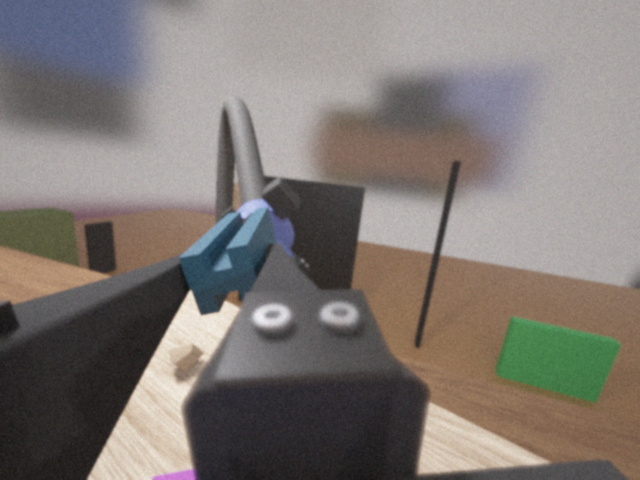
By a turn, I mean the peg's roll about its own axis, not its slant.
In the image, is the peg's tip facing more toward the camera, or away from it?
Away

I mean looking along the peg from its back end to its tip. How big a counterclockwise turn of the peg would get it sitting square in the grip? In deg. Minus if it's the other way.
-10
